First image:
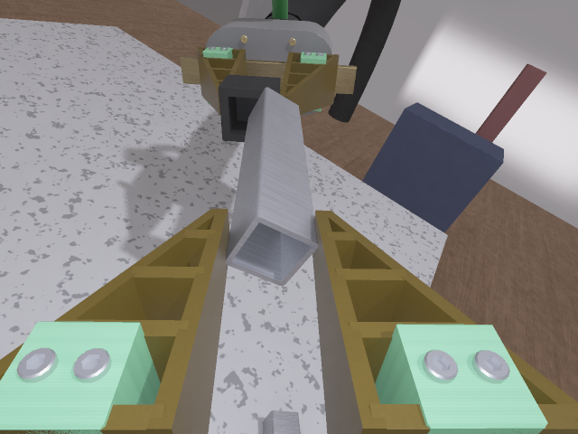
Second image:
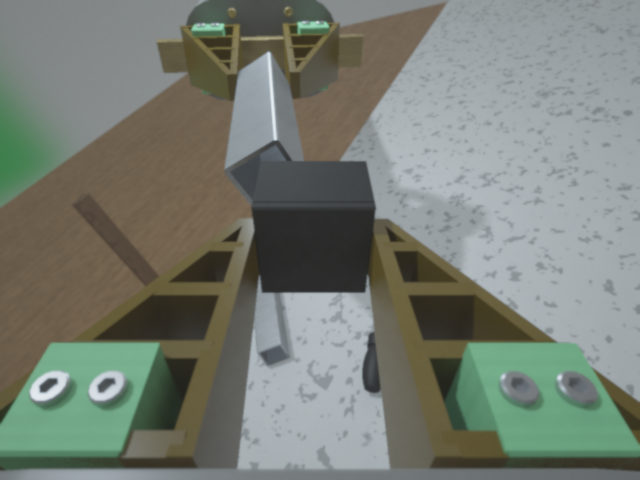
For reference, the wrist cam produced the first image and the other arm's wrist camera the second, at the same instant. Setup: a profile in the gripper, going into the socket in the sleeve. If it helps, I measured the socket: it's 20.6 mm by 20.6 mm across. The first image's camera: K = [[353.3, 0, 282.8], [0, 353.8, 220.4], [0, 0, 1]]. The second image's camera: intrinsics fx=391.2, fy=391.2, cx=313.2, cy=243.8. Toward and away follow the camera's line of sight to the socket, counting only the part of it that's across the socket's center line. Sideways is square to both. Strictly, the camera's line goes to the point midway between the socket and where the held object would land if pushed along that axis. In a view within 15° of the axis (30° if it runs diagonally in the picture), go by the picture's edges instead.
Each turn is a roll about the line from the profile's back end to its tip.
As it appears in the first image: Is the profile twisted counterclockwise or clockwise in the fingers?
Clockwise
